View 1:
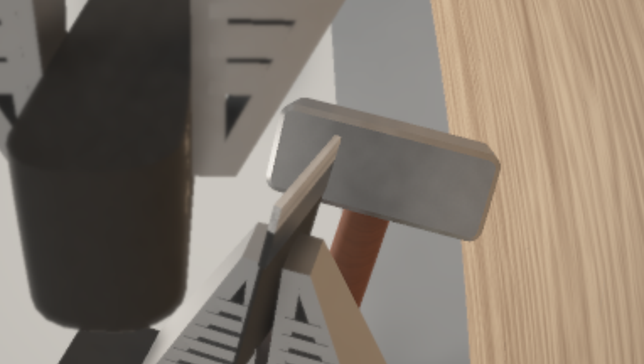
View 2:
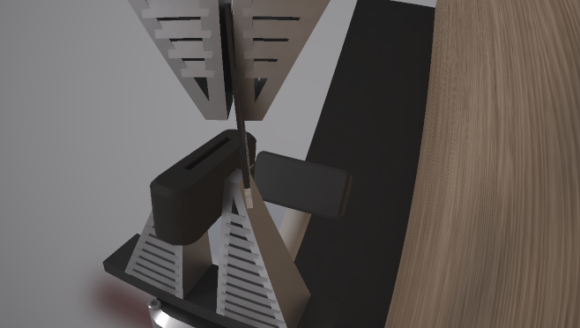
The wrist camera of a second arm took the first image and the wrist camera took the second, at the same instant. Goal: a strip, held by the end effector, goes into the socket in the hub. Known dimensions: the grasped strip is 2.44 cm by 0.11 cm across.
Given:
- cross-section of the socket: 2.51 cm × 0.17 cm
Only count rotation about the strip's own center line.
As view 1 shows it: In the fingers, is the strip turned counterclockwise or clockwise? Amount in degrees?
7 degrees clockwise
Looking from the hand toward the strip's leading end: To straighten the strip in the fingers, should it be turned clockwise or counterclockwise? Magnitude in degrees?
7 degrees clockwise
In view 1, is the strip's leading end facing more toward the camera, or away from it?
toward
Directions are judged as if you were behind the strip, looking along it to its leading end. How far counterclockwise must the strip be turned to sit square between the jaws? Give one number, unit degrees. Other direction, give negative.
-7
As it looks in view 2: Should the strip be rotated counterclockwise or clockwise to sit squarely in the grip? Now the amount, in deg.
7 degrees clockwise
